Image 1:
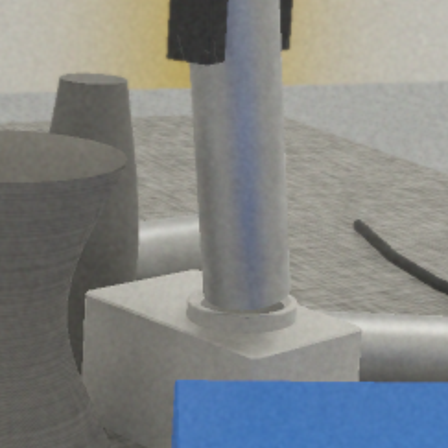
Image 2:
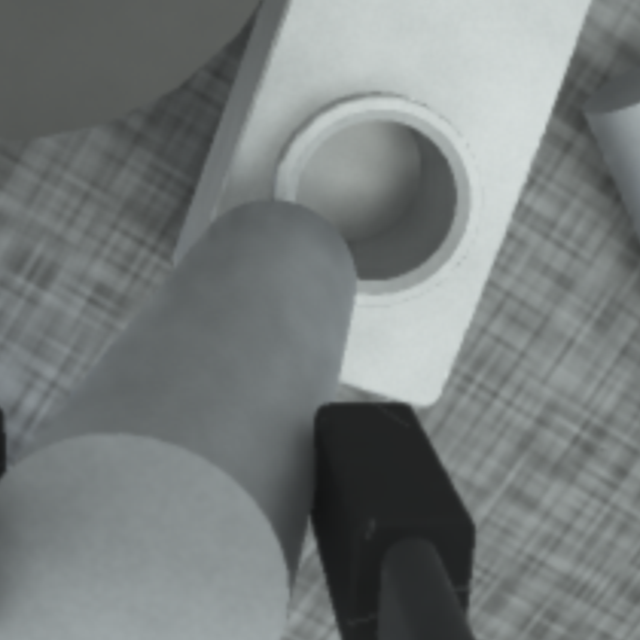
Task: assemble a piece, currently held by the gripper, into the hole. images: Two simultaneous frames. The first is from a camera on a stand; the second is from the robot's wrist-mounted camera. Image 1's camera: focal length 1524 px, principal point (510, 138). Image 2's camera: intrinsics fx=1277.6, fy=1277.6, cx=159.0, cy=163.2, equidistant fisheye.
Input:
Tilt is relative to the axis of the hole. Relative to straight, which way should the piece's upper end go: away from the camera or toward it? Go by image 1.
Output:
Its upper end should go away from the camera.
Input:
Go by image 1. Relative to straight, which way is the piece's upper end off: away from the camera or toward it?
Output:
Its upper end is off toward the camera.
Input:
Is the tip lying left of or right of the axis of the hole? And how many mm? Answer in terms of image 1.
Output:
right, 1.2 mm
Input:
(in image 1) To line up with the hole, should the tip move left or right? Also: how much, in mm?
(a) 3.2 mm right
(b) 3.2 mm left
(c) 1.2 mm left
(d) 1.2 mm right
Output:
c
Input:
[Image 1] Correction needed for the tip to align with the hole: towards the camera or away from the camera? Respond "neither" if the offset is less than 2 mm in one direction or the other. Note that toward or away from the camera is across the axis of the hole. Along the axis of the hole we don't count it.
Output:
away
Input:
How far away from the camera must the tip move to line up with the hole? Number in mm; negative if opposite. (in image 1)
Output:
+21.6
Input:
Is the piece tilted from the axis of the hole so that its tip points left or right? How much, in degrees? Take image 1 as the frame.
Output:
right, 5.7°
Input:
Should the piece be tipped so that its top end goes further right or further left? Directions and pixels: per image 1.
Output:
right
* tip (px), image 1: (247, 290)
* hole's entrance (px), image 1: (242, 299)
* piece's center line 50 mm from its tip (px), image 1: (239, 142)
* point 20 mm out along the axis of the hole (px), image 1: (246, 241)
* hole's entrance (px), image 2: (379, 203)
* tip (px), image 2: (271, 283)
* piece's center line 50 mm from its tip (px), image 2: (224, 382)
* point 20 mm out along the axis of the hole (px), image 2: (401, 229)
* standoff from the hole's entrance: 9.8 mm
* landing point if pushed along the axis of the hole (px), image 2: (266, 268)
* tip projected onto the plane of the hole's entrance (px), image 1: (245, 319)
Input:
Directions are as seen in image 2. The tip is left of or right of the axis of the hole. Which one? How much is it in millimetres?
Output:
left, 18.6 mm
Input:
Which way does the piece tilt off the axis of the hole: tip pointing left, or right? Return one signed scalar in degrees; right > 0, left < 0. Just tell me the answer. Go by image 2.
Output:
+11.5
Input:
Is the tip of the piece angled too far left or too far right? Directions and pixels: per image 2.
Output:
Too far right
